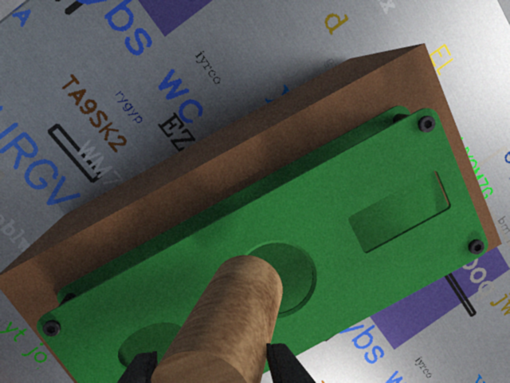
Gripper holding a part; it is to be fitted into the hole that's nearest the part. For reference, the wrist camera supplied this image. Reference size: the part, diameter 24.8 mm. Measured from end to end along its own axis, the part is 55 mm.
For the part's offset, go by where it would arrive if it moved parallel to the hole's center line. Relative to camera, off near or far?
Near
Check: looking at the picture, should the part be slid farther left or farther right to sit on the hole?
Farther right
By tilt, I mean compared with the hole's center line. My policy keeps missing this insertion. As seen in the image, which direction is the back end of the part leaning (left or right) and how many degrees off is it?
Left, 16 degrees
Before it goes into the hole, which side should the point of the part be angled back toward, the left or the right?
It should be angled back toward the left.
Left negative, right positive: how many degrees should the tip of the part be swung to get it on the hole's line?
-16°
